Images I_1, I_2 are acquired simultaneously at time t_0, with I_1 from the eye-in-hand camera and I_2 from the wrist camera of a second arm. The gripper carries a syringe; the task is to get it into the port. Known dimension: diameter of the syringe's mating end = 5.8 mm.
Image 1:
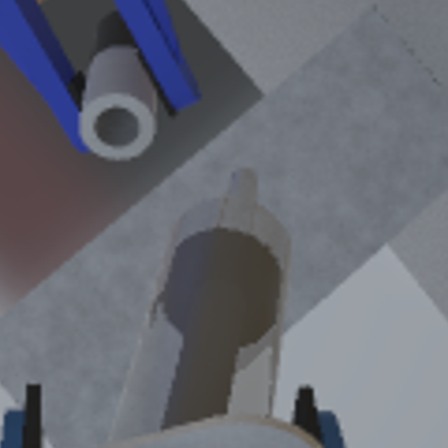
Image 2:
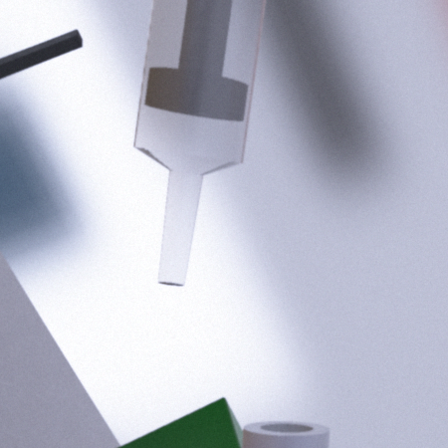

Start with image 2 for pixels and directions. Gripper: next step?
Swing the syringe's back end 5 degrees left and 7 degrees to the far side, pivoting on its tip. Shift the syringe 20.3 mm right and 9.9 mm to the near side. Then push it straight in.
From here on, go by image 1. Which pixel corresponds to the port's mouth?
(117, 127)
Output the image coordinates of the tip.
(244, 180)
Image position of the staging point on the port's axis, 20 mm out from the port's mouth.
(110, 185)
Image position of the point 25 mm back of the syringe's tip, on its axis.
(228, 260)
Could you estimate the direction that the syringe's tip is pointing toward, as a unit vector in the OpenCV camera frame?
[0.23, -0.51, 0.83]
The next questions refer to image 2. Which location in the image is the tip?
(171, 284)
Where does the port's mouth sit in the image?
(286, 428)
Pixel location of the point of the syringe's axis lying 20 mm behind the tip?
(187, 168)
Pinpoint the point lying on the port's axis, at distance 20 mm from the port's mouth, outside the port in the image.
(293, 304)
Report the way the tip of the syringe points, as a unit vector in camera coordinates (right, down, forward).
[-0.15, 0.99, 0.04]
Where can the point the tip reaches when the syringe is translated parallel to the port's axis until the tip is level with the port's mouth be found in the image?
(162, 416)
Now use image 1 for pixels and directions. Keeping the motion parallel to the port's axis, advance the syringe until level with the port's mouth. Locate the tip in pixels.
(239, 114)
